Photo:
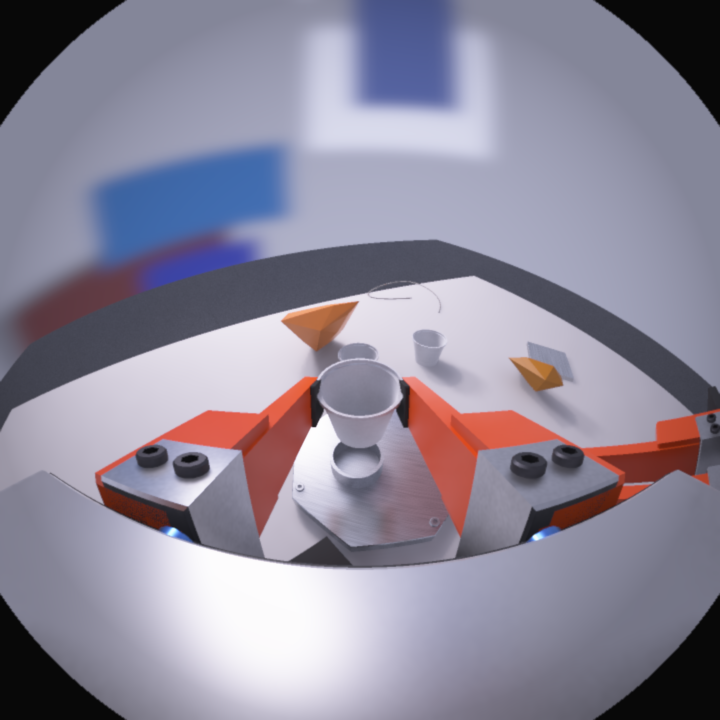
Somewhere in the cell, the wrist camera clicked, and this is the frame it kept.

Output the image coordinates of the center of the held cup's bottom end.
[359, 427]

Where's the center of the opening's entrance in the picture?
[356, 454]

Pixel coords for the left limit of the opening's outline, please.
[332, 454]

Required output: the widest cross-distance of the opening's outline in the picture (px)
48

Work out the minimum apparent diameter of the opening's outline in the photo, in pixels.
39

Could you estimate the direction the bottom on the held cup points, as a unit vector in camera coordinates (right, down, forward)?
[0.00, 0.81, 0.58]

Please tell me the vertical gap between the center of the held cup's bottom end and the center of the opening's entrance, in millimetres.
42

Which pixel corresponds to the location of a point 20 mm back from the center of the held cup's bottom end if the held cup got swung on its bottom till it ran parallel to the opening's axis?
[359, 400]

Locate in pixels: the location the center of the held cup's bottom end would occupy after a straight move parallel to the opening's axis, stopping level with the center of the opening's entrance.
[359, 468]

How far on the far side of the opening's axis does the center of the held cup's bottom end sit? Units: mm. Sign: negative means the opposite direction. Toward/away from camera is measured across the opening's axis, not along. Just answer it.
-11

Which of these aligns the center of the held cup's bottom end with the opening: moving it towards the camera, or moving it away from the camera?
Away
